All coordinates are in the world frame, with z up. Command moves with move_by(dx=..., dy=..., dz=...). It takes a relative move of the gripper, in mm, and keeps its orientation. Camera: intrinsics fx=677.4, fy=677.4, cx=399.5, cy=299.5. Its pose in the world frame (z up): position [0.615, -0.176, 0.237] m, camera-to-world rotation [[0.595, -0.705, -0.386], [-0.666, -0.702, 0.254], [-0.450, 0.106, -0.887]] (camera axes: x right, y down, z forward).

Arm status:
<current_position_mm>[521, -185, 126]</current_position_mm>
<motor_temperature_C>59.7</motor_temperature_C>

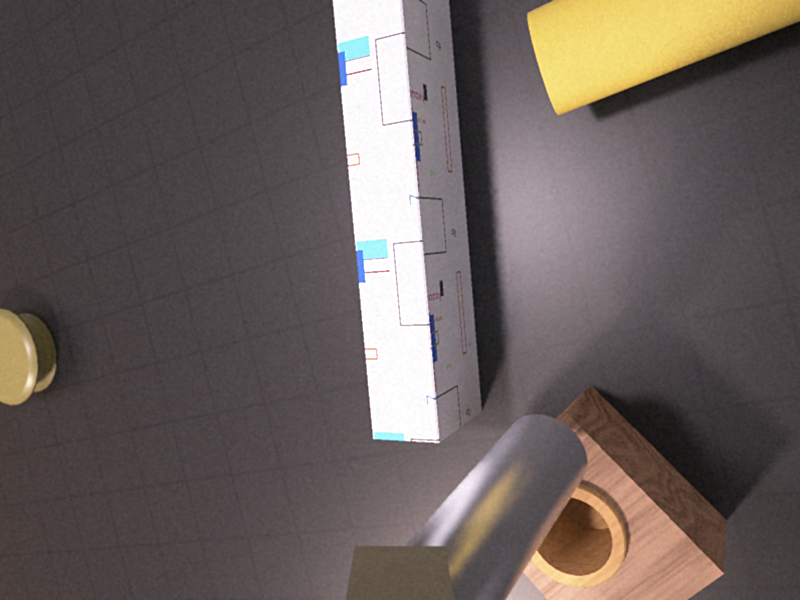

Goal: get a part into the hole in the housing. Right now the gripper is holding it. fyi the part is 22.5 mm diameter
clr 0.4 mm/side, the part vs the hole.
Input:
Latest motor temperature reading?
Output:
59.7 C
